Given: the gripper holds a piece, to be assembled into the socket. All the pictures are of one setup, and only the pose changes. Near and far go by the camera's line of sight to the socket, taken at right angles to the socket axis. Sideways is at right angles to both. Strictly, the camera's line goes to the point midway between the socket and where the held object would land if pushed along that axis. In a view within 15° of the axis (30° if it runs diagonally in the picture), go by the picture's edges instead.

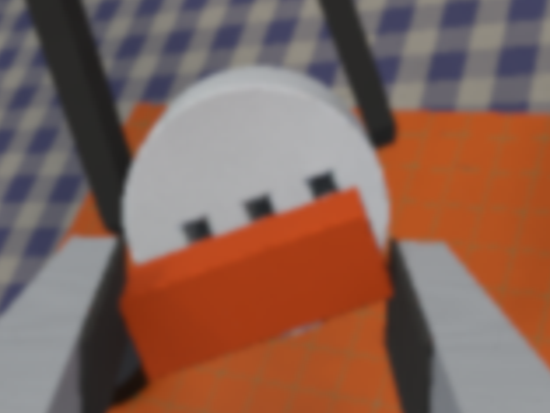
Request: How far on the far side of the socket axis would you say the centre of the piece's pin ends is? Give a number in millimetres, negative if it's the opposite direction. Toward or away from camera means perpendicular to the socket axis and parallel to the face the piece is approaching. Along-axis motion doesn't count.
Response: 0.6
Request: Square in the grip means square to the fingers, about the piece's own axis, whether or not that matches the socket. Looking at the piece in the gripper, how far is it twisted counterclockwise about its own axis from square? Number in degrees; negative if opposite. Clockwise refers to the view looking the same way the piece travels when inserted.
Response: 22
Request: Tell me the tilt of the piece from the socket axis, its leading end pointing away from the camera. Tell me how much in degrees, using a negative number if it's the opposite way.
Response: 0
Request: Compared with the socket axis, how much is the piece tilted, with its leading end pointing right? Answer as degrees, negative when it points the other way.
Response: 0
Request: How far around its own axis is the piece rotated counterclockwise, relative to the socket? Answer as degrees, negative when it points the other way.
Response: 0
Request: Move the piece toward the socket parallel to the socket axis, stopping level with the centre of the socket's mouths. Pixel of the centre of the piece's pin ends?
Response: [261, 215]
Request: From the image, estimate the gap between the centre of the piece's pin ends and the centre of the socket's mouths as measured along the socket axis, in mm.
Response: 8.6

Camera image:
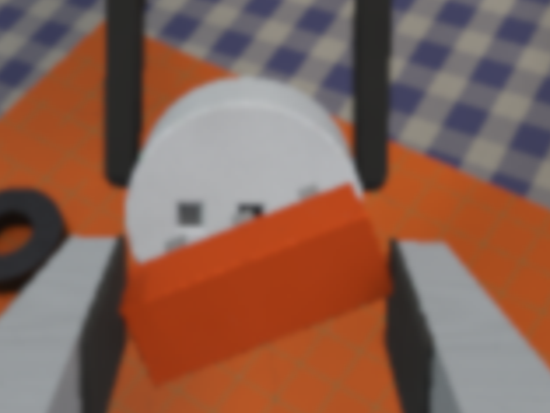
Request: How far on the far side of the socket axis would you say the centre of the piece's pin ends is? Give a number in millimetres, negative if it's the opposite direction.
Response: -9.4
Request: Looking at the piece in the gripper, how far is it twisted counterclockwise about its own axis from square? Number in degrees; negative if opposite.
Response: 22
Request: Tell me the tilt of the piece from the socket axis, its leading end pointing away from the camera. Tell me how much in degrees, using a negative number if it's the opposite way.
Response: 0
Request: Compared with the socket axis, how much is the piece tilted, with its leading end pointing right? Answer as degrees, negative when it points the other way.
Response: -5
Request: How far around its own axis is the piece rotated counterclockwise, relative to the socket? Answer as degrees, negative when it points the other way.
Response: 22
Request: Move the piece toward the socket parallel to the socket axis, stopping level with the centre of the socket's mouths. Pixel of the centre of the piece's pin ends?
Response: [246, 172]
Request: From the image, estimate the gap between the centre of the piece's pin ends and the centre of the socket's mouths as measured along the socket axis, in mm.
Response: 28.8

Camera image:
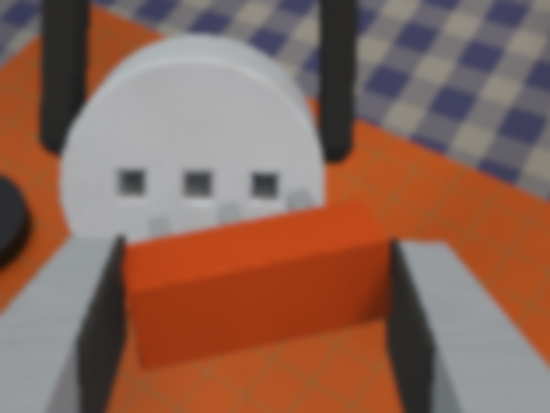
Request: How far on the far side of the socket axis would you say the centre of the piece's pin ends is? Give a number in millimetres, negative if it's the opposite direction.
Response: 0.5
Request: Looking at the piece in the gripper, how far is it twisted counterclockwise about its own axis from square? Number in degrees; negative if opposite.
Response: 8
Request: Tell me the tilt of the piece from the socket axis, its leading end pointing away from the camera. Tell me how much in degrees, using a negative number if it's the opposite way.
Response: -2
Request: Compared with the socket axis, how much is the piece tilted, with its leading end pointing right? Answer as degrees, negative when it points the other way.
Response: -11
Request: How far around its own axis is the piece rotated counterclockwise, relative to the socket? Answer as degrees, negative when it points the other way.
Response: 9
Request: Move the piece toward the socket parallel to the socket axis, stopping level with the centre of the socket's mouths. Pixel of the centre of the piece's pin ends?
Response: [230, 194]
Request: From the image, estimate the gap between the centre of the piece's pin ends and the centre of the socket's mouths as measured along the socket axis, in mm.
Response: 10.1

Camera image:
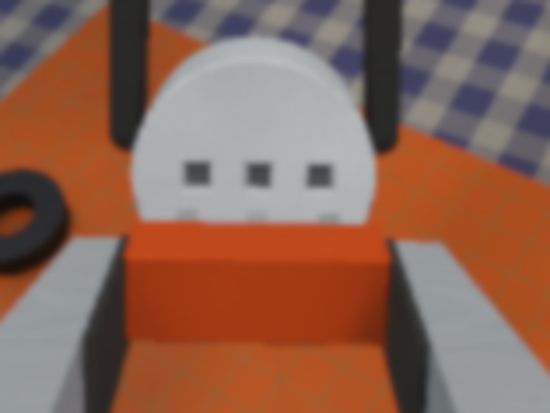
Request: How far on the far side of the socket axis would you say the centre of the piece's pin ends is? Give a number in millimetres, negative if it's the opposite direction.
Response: 0.0
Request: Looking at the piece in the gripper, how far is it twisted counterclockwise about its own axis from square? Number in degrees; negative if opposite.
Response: 0
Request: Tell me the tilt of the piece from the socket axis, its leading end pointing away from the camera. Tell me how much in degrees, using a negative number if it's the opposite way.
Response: 0
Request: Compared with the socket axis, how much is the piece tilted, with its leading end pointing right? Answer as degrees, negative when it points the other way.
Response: 0
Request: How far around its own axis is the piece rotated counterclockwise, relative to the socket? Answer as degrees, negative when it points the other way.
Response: 0
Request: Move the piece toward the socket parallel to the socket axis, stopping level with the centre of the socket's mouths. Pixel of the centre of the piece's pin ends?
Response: [258, 177]
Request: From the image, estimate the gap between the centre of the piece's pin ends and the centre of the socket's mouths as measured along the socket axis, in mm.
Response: 25.9

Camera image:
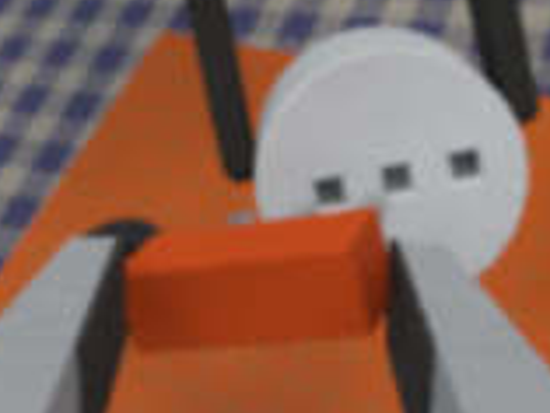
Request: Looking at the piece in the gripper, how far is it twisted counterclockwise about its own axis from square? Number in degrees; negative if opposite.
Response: 17
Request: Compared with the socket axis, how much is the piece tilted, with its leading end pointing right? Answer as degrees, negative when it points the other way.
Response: 21
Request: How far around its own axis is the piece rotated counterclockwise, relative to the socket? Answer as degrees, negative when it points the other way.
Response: 3
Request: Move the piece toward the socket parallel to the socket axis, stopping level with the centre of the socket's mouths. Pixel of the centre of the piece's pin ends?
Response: [307, 199]
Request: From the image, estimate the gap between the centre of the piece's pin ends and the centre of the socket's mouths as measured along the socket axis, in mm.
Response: 7.3

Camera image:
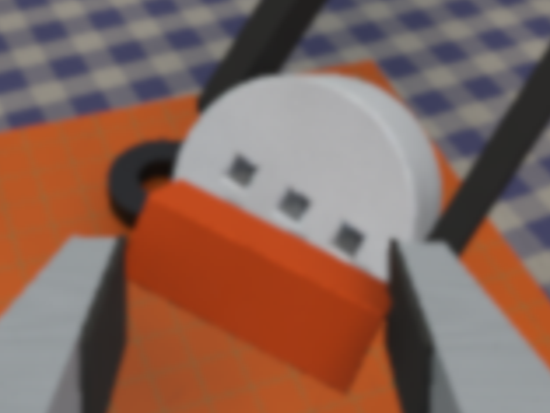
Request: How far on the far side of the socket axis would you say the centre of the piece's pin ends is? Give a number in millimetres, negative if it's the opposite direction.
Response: -3.0
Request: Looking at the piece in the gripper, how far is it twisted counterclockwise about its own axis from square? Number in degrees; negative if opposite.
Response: -23
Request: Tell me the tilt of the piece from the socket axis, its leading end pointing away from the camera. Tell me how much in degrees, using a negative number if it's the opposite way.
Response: 6
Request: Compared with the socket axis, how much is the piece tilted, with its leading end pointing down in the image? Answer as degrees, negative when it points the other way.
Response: -6
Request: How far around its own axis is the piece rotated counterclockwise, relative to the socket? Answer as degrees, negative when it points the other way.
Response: 4
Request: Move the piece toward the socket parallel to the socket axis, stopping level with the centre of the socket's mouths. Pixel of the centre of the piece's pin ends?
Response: [318, 230]
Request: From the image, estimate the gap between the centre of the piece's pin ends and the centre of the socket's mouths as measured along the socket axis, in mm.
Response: 13.3

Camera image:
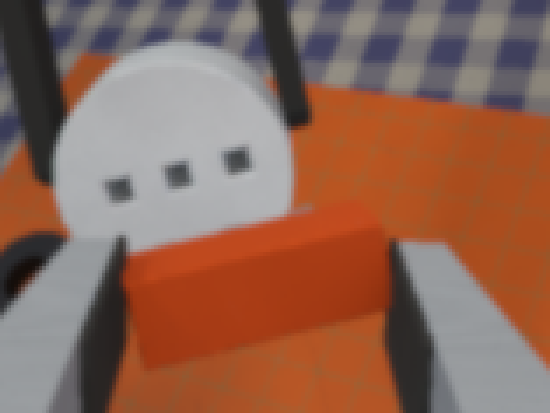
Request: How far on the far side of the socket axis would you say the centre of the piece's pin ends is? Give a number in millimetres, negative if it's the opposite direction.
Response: 0.0
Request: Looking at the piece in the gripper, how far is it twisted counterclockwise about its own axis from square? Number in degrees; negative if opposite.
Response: 13
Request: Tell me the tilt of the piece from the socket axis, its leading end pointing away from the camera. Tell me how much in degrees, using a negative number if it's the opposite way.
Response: 6
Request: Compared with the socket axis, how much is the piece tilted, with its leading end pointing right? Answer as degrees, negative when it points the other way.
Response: -7
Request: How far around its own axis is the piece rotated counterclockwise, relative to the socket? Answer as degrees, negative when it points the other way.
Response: -3
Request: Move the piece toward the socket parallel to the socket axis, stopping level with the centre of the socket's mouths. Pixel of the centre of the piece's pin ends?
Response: [237, 187]
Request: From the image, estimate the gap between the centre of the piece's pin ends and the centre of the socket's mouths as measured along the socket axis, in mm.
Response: 28.3

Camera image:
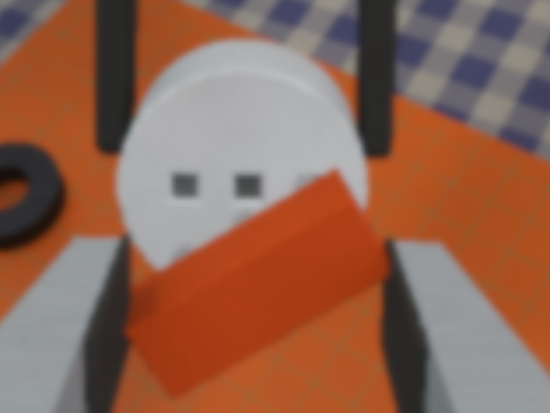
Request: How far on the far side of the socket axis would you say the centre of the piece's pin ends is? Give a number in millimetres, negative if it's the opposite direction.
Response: -2.0
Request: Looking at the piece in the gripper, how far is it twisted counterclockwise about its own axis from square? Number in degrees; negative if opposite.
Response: 31
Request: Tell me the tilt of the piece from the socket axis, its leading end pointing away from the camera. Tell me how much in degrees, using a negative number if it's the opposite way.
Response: 3
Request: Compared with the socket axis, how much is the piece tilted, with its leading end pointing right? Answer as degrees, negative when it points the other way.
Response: -5
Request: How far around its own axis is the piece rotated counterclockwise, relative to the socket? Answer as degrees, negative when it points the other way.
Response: 31
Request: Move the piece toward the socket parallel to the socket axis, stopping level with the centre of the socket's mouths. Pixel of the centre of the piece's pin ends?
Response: [247, 179]
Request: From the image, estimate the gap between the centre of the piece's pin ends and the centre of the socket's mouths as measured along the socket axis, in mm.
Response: 20.3
